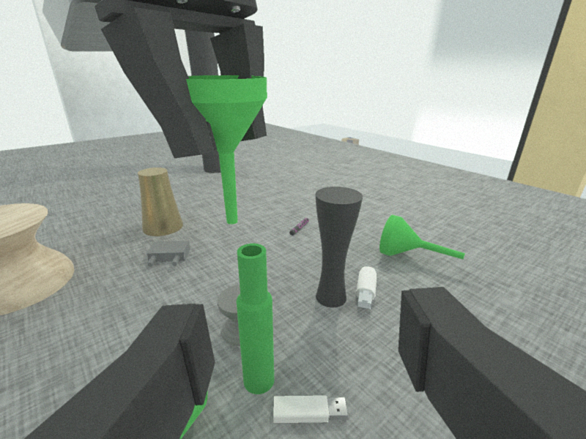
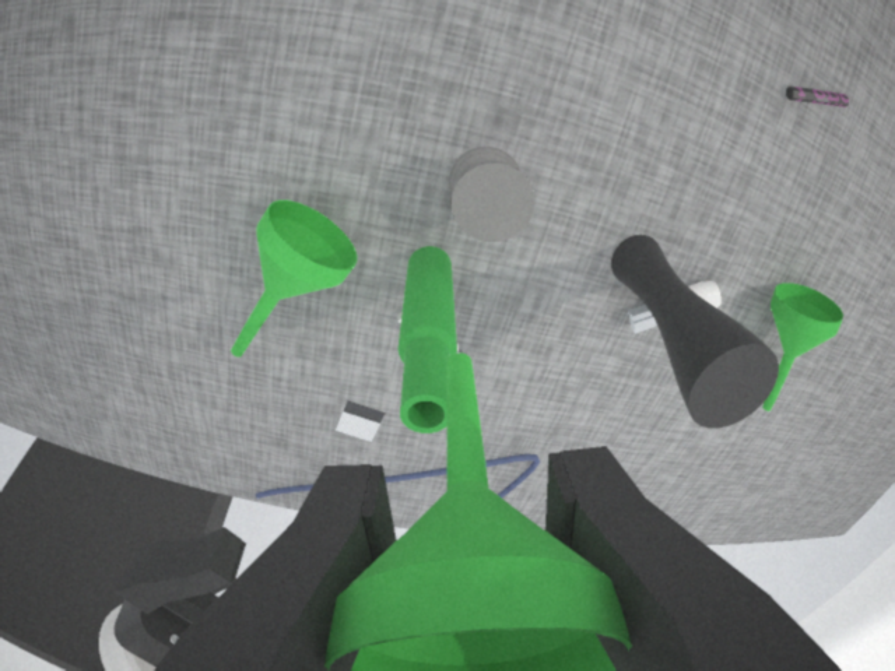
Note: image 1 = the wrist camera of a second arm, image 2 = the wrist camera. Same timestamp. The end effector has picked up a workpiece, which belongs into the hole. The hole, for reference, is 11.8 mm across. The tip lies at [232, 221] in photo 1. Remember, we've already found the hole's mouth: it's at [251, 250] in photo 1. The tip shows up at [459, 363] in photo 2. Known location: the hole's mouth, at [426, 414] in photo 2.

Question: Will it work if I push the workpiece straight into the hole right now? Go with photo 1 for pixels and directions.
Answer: Not yet. Shift the workpiece 10.1 mm to the right and 24.9 mm toward the viewer. Then slide it straight in.

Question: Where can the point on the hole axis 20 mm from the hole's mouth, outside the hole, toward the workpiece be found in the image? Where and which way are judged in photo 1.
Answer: [249, 219]

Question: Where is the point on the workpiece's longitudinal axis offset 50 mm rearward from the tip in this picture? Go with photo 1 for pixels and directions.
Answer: [225, 141]

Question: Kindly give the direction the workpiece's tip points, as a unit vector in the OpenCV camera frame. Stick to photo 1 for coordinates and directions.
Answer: [-0.01, 0.90, 0.44]

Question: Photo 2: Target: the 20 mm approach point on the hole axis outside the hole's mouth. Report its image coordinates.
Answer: [425, 462]

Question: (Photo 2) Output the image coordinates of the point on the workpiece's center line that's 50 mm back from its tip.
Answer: [469, 517]

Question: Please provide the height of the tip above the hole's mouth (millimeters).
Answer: 6.8 mm

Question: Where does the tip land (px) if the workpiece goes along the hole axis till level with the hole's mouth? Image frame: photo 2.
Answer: [458, 348]

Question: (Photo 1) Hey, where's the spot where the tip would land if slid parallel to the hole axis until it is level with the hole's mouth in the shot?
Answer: [233, 231]
